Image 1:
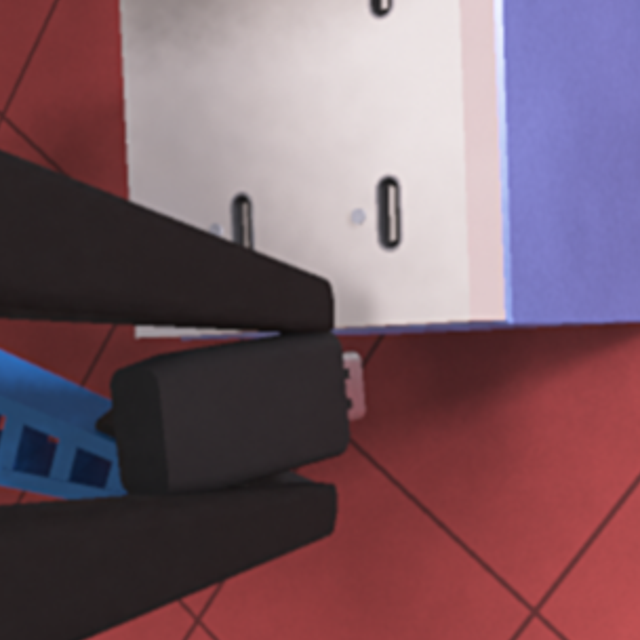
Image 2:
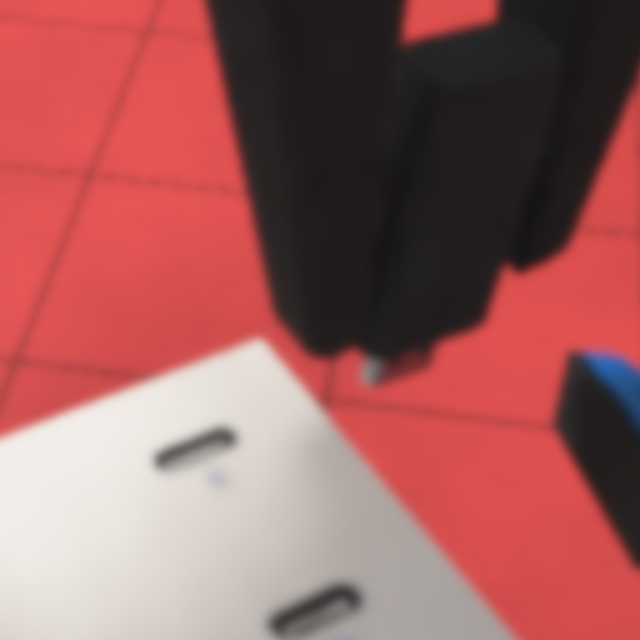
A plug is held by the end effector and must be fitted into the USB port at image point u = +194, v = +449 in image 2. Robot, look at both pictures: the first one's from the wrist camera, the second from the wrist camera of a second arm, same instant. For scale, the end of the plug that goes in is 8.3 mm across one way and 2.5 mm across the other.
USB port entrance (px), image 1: (389, 213)
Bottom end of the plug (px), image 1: (355, 385)
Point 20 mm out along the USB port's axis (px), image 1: (298, 202)
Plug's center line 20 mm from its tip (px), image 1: (251, 408)
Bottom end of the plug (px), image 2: (396, 371)
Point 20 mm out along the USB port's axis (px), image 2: (191, 295)
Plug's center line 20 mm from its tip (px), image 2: (438, 217)
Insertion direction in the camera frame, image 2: [-0.01, 0.72, 0.70]
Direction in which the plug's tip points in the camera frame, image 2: [-0.12, 0.70, 0.71]
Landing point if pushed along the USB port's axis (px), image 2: (393, 397)
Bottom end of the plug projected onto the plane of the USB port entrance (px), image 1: (371, 383)
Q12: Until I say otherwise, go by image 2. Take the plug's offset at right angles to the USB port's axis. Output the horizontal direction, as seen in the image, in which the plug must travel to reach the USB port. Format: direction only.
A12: left
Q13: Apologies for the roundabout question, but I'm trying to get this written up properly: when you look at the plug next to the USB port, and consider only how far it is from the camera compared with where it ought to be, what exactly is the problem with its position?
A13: It's too far from the camera
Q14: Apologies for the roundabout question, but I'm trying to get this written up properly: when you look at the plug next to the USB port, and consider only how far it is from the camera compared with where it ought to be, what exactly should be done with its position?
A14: Move it closer to the camera
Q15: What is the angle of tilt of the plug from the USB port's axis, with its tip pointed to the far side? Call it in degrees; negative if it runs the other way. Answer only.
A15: 1
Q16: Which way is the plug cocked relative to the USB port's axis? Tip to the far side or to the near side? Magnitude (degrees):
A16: 1° to the far side
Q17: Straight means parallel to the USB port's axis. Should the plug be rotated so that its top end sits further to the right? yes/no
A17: no
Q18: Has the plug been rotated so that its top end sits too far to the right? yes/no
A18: yes
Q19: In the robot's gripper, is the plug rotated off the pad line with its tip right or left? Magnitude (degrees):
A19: 8° left
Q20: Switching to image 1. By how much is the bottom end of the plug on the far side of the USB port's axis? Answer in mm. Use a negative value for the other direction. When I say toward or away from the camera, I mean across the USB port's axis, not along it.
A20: 2.2
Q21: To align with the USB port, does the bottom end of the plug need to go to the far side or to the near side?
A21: Near side
